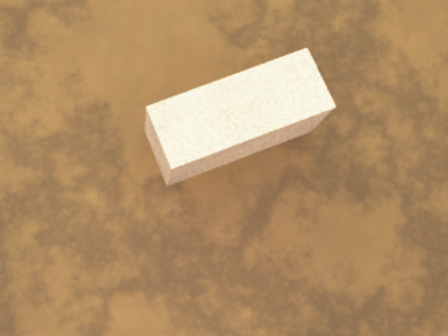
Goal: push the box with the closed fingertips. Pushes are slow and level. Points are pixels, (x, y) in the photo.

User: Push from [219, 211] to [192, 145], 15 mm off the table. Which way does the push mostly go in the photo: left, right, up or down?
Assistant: up

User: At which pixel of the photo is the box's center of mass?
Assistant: [233, 120]

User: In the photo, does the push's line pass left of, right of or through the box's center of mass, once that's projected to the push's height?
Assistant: Left of it

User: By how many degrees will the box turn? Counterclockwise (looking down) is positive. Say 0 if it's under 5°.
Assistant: -34
